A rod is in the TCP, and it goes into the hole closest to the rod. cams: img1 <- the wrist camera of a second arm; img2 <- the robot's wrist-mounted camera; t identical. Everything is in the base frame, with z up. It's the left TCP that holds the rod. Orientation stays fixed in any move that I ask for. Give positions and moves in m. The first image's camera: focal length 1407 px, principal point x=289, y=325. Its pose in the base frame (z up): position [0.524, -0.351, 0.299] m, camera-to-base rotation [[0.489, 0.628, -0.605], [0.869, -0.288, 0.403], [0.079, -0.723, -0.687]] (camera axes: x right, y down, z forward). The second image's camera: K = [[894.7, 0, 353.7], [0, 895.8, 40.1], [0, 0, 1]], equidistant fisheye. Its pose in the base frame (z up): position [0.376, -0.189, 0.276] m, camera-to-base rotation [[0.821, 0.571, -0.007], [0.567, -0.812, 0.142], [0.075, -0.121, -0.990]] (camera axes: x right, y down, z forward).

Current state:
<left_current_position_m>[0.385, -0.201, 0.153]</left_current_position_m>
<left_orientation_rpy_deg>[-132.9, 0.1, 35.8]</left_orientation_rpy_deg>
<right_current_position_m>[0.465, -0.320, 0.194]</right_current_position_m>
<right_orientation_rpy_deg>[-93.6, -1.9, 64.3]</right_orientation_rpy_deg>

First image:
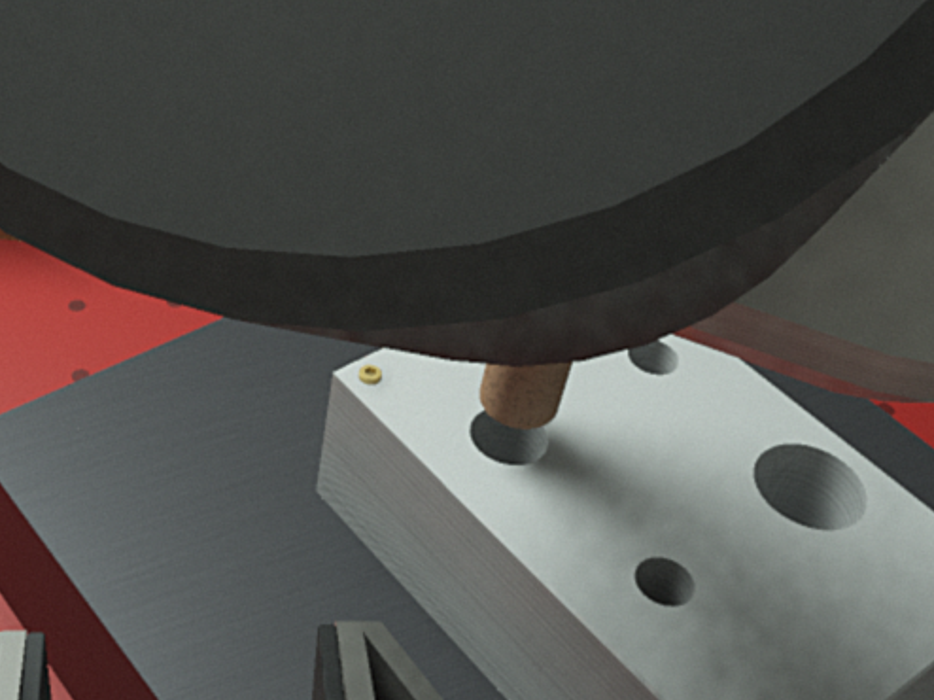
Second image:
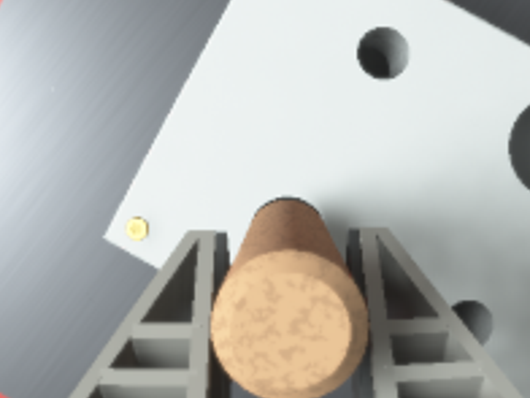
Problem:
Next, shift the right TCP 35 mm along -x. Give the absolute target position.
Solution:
[0.430, -0.320, 0.194]
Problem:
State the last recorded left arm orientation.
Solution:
[-132.9, 0.1, 35.8]
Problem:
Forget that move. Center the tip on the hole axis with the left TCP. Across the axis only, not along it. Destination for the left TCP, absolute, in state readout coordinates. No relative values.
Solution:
[0.385, -0.201, 0.153]
